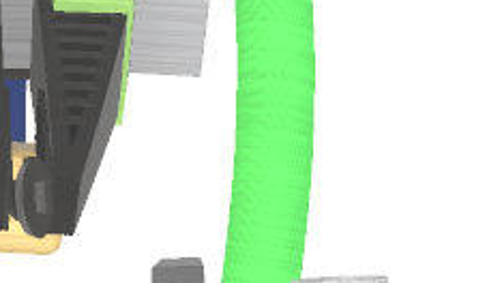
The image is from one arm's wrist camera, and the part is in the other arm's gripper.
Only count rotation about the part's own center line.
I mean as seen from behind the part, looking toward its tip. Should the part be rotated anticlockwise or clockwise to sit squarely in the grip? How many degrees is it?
7° anticlockwise

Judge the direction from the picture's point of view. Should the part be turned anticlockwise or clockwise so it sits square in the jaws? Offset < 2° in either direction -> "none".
clockwise
